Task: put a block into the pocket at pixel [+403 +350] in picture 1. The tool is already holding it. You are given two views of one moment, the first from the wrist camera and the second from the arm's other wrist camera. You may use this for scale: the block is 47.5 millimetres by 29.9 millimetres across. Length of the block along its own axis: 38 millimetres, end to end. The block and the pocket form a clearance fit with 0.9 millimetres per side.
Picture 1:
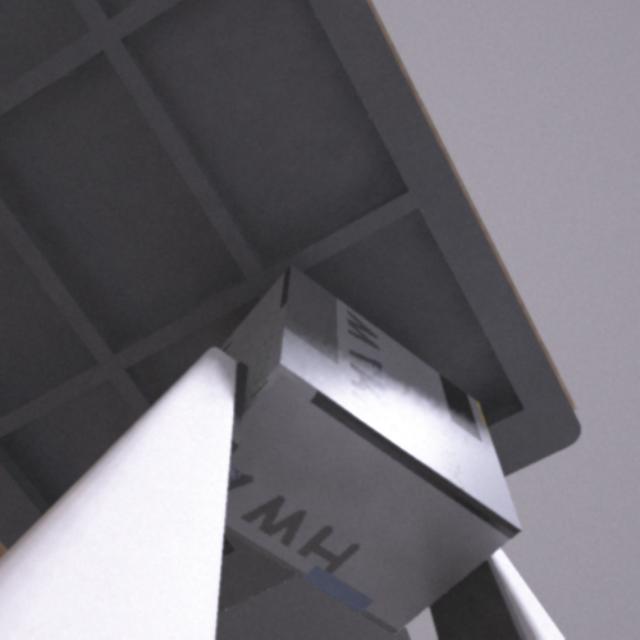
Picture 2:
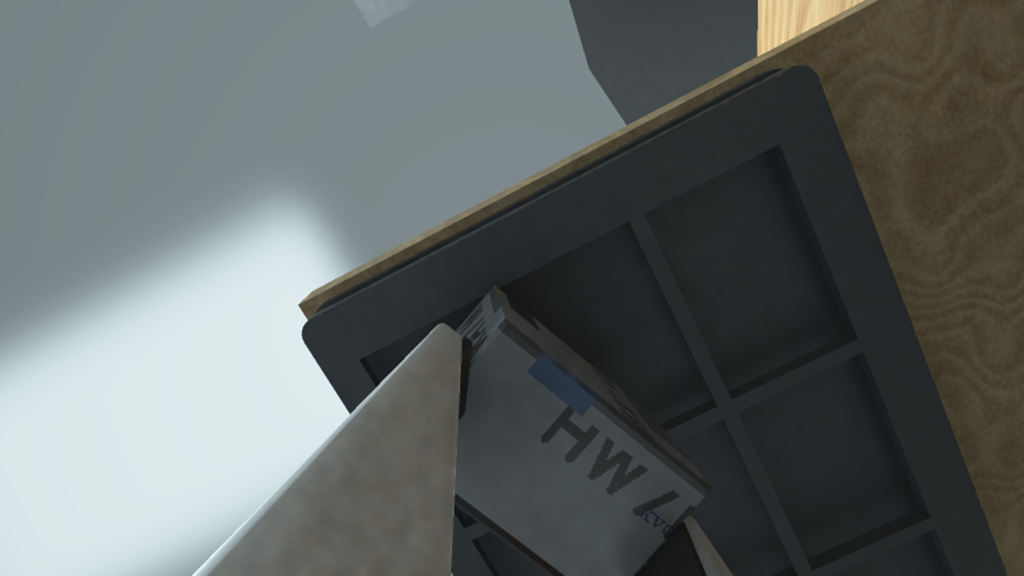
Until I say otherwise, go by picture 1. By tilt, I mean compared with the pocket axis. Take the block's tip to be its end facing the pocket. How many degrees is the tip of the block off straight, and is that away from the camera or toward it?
5°, toward the camera
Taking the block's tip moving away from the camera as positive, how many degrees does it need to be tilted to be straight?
5°
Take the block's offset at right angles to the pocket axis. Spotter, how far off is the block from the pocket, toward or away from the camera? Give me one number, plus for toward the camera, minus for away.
-2.7 mm
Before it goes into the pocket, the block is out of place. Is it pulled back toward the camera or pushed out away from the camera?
Pushed out
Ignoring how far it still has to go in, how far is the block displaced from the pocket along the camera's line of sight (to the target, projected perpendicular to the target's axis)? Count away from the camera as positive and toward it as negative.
+2.7 mm
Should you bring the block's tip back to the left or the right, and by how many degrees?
The left, 3°
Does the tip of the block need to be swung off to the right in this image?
No.
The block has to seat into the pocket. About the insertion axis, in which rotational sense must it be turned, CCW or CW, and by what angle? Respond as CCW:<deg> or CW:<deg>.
CW:22
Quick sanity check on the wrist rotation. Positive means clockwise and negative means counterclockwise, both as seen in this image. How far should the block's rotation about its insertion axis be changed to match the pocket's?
22°
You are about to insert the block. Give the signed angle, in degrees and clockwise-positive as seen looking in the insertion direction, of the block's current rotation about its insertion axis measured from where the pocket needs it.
-22°
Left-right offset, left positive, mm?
14.1 mm
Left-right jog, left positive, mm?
-14.1 mm
